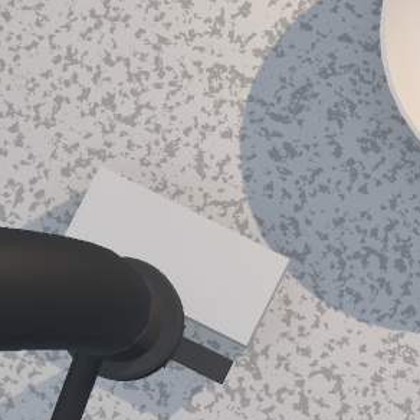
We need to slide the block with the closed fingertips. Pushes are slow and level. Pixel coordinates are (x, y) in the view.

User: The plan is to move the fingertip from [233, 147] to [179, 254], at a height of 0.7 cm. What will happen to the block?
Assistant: It slides along with almost no turn.
